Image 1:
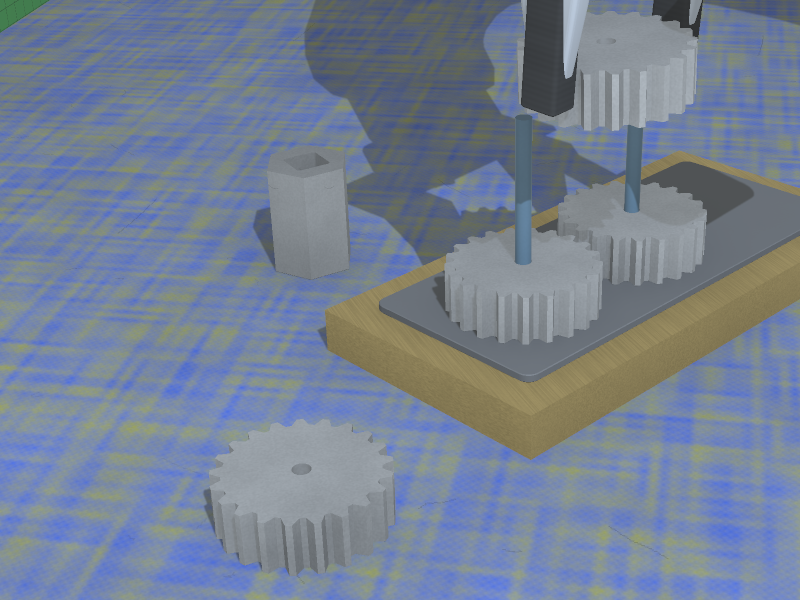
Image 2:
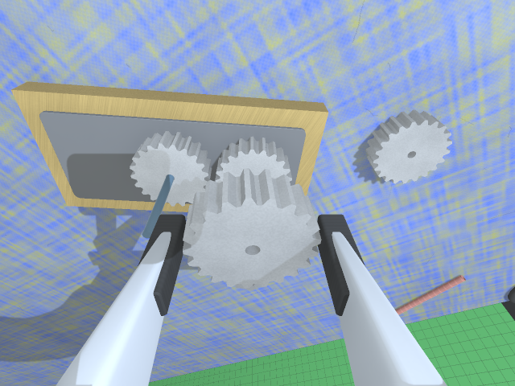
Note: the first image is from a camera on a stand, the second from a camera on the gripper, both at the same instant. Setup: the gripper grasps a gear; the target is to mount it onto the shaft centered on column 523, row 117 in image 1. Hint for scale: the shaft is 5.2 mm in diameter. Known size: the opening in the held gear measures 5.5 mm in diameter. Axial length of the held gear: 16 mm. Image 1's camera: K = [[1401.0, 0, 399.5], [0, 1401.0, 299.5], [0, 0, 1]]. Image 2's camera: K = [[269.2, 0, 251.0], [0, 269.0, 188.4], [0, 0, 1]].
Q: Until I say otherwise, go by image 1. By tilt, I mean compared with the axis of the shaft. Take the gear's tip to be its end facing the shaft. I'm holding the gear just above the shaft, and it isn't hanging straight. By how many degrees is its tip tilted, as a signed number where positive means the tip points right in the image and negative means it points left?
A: 2°
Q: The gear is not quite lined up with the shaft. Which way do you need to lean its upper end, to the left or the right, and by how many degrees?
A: To the right, 2°
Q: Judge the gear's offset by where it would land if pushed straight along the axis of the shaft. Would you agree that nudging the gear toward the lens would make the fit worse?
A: Yes
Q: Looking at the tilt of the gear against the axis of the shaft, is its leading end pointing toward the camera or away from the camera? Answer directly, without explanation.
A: away
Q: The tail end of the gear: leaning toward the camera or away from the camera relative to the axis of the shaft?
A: toward
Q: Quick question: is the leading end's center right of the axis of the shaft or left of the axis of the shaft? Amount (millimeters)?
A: right, 23.8 mm
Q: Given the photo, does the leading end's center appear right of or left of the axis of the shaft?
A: right
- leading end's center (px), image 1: (606, 95)
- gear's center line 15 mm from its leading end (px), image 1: (606, 44)
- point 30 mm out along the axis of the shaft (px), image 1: (524, 19)
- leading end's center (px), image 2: (250, 218)
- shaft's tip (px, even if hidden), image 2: (254, 240)
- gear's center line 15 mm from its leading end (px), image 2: (252, 247)
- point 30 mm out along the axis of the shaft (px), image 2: (254, 295)
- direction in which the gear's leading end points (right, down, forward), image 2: [-0.06, -0.62, 0.78]
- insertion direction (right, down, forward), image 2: [0.00, -0.63, 0.78]
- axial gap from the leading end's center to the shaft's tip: 12.8 mm
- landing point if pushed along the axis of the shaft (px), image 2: (250, 198)
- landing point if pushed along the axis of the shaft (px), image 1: (604, 137)
